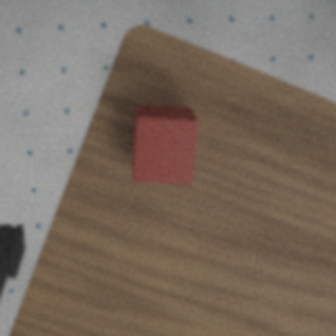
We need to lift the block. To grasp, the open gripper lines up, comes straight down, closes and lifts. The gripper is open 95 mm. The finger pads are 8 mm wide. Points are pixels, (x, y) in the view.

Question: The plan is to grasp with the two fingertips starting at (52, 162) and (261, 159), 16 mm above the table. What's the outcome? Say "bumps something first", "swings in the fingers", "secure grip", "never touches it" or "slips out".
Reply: secure grip
